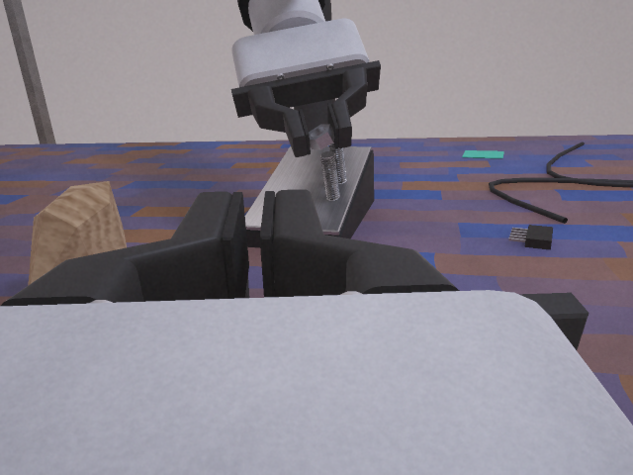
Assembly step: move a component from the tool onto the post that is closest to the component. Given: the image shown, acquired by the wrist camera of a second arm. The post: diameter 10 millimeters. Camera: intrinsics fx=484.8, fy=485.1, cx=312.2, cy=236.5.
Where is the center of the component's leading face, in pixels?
(324, 142)
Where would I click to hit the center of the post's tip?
(327, 154)
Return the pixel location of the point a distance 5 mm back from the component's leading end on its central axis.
(320, 136)
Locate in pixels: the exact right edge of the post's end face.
(334, 153)
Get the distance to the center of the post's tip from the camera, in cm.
32.7 cm
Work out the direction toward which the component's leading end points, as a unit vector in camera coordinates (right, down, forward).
[0.47, 0.69, 0.55]
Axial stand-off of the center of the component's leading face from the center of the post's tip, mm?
9 mm
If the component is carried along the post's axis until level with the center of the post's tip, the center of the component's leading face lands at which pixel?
(325, 154)
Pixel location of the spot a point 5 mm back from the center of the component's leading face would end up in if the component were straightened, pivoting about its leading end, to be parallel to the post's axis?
(323, 135)
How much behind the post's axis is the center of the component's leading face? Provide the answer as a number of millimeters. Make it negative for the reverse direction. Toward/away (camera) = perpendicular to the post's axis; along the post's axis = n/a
1
